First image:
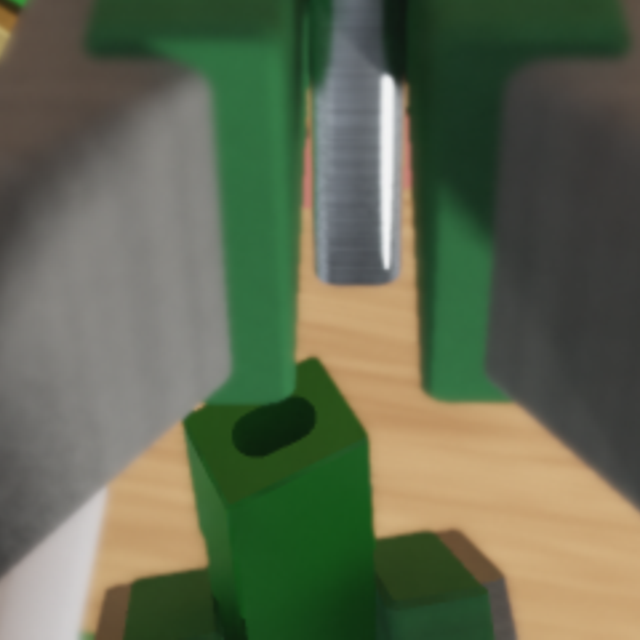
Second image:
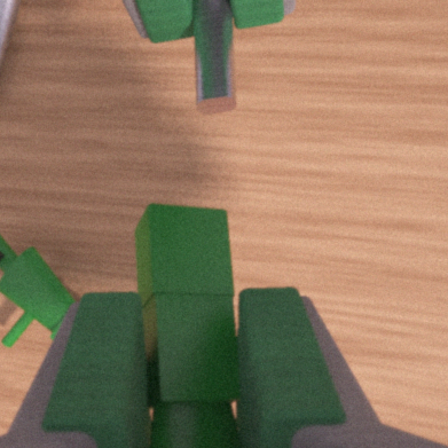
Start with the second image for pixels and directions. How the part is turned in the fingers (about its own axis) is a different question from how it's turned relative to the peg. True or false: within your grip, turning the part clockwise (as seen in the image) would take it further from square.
True
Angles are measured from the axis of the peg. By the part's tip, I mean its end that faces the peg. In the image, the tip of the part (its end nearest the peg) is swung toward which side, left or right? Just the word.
left
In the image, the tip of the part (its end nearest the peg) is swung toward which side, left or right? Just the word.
left
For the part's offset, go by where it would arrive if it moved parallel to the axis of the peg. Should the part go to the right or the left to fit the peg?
It should go to the right.
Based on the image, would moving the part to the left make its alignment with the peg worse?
Yes
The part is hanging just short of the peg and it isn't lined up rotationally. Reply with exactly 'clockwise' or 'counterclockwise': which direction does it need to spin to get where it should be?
counterclockwise
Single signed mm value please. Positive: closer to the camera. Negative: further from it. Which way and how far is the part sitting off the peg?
-1.7
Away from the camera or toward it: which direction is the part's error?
Away from the camera.
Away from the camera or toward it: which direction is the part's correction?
Toward the camera.
